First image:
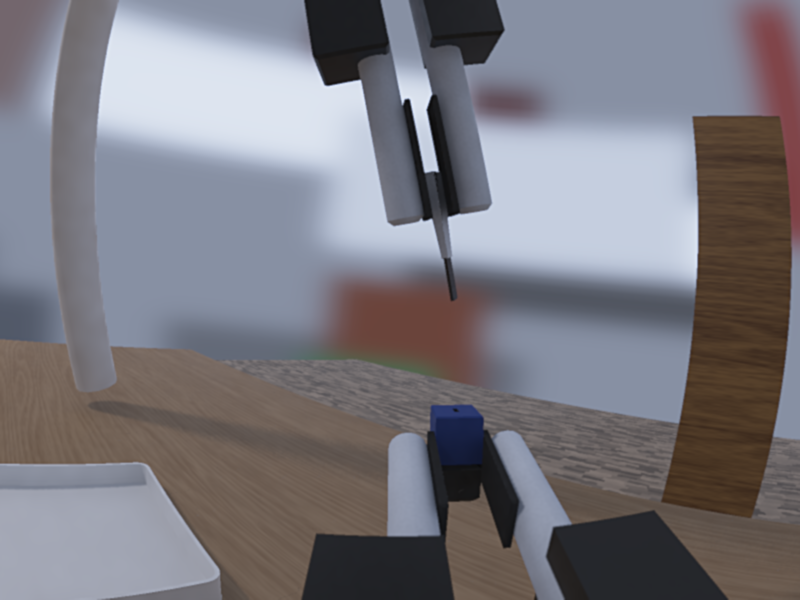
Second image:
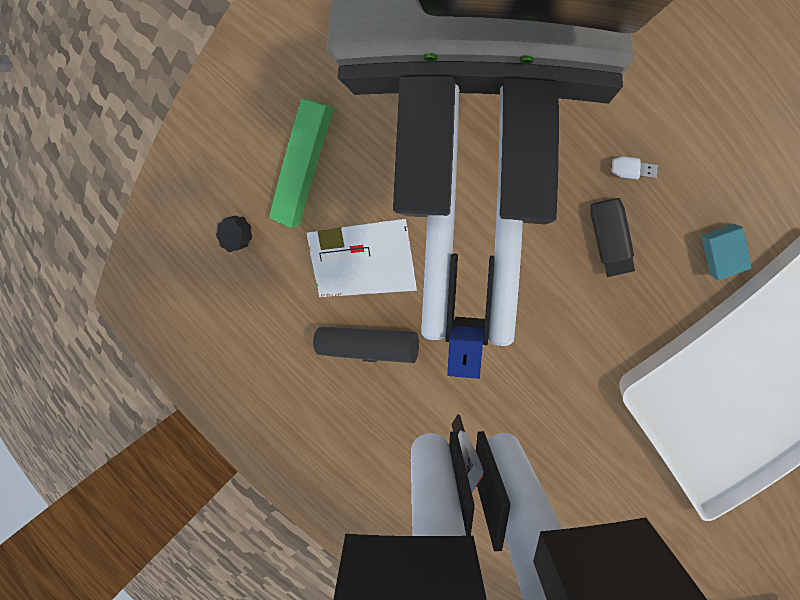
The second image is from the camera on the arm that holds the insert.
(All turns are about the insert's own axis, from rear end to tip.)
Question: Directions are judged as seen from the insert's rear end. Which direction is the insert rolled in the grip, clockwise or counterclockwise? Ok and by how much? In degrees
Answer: clockwise, 26°
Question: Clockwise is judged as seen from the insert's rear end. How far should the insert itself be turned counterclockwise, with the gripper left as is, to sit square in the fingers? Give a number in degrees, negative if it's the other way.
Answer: 26
